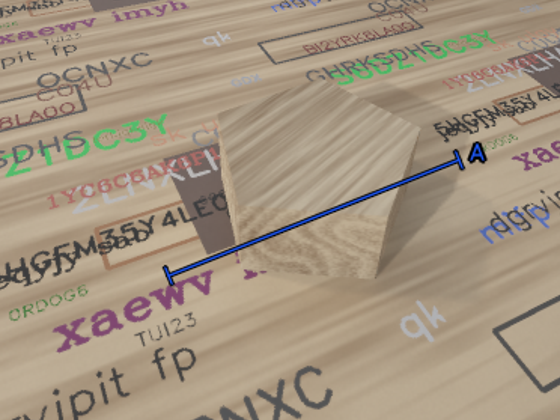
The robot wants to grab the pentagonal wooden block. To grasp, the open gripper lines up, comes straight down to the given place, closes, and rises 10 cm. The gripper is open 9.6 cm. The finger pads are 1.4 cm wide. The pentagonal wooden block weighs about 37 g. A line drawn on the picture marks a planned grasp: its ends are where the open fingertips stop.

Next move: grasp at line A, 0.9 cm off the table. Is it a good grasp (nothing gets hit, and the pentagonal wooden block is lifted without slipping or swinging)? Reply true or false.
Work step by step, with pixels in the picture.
Open fingertips: (168, 275) and (458, 159)
Way in: clear.
The fingers overlap it by 1.7 cm from their tips.
Width at the pads: 5.9 cm
Once gripped, the pads press on it head-on.
Weight: about 37 g
Center of mass: (314, 175), 1.1 cm horizontally from the middle of where it's gripped
The pads can hold that.
Answer: true
